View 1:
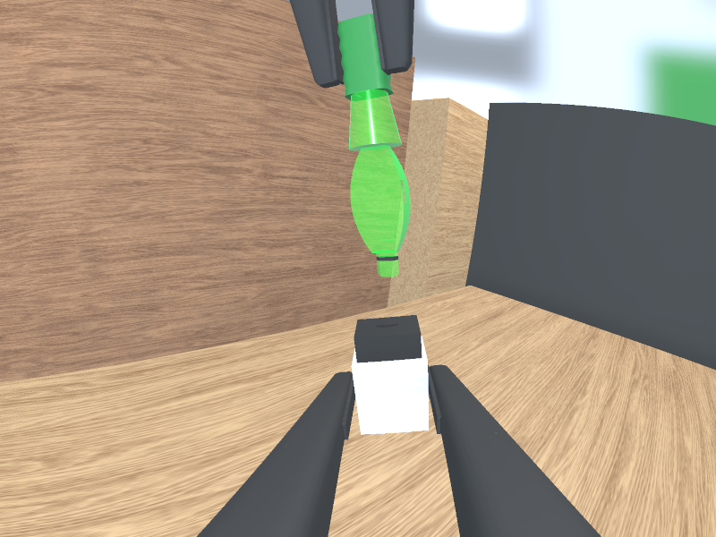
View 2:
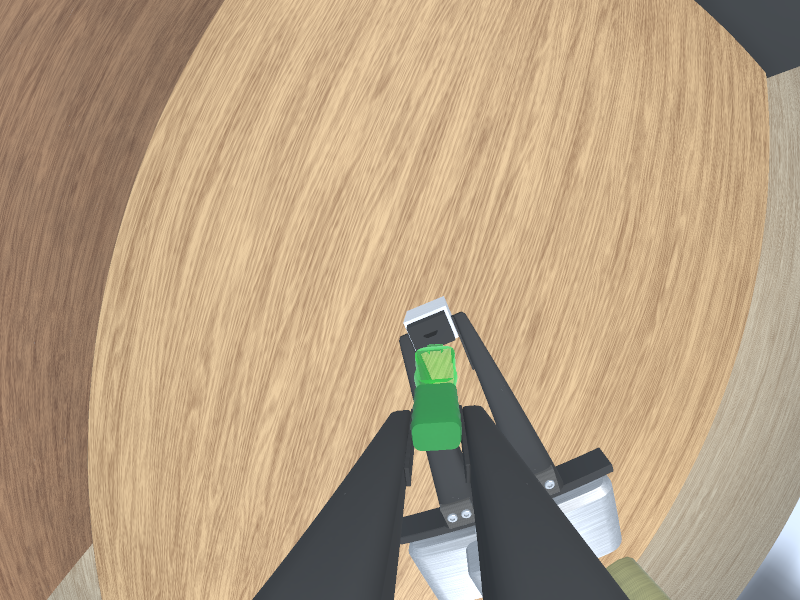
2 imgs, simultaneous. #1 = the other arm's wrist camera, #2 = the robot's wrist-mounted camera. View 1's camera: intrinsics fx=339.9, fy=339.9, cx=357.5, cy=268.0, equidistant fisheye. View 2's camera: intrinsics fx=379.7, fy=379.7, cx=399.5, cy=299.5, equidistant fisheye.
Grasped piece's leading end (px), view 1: (388, 276)
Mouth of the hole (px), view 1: (387, 325)
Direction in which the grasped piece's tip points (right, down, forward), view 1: [0.11, 0.97, 0.23]
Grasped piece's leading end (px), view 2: (435, 345)
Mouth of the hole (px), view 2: (431, 334)
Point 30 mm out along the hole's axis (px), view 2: (430, 356)
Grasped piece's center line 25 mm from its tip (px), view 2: (435, 366)
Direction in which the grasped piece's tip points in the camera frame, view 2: [0.08, -0.18, 0.98]
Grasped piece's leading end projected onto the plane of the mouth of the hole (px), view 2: (434, 335)
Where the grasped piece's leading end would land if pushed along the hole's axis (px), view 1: (392, 326)

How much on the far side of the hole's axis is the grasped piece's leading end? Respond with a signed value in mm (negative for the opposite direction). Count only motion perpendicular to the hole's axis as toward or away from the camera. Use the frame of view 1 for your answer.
-1

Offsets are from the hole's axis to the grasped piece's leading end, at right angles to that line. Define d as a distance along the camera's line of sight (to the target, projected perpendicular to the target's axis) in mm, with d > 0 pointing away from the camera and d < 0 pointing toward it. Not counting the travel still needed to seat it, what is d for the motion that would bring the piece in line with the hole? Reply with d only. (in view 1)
1

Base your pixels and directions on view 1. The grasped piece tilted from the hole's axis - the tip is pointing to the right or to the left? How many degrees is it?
0 degrees

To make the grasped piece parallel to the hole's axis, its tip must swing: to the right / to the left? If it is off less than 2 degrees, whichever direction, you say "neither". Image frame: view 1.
neither

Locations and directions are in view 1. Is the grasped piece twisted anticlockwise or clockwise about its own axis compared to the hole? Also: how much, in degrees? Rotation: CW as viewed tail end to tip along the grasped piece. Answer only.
18 degrees clockwise

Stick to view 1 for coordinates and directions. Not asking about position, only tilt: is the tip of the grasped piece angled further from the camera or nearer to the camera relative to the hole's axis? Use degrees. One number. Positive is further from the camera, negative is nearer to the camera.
0

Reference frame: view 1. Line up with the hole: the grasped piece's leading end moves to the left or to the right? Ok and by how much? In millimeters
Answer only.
2 mm left
